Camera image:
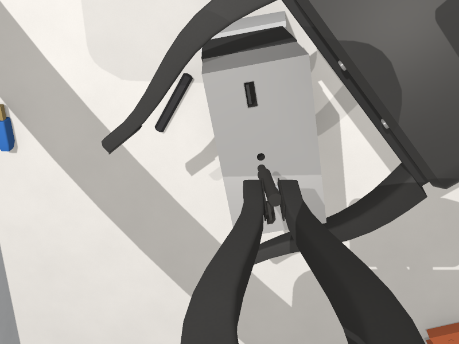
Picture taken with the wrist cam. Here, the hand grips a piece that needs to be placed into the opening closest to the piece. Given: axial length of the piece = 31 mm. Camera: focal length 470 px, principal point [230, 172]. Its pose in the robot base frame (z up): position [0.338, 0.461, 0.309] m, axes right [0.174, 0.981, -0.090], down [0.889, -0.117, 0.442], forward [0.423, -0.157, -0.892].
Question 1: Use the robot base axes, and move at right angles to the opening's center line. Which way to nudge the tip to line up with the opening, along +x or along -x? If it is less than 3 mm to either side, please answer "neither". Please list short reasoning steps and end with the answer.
Move right ≈ 1.1 mm, along [-0.08, 0.99, -0.13]
Move to the far side ≈ 6.1 mm, along [1.00, 0.08, -0.01]
x: 1.1 × -0.08 + 6.1 × 1.0 = 6.0 mm
=> +x
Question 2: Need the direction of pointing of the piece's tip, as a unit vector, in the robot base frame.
[-0.01, -0.21, -0.98]
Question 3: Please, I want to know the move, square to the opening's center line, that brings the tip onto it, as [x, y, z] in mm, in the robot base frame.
[6.0, 1.6, -0.2]
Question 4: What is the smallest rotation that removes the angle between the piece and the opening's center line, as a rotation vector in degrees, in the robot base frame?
[4, 0, 0]
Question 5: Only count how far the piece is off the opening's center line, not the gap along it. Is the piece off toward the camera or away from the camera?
toward the camera
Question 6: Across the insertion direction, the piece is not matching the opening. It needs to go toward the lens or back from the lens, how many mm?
Back from the lens, 6.1 mm.
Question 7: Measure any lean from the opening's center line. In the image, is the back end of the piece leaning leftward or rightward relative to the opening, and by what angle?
Rightward, 4°
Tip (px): [261, 167]
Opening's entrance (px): [260, 156]
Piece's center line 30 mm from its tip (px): [274, 199]
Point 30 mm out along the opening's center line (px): [267, 183]
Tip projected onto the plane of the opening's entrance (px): [256, 146]
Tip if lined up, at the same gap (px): [266, 179]
